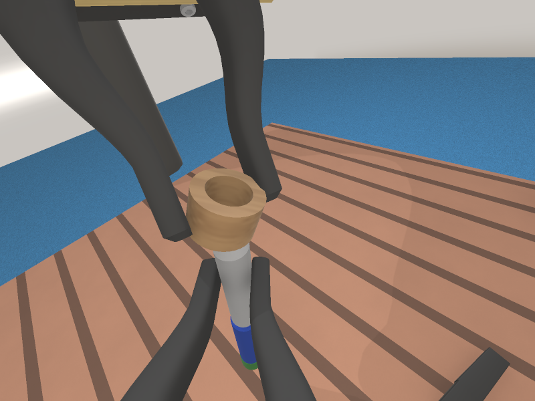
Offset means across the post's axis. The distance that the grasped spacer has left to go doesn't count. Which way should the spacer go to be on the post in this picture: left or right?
right
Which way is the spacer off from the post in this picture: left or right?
left
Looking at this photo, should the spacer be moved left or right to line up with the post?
It should be moved right.
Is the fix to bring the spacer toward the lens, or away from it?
Away from the lens, 1.1 mm.
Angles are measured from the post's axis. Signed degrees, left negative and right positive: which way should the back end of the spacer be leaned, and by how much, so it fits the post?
-18°
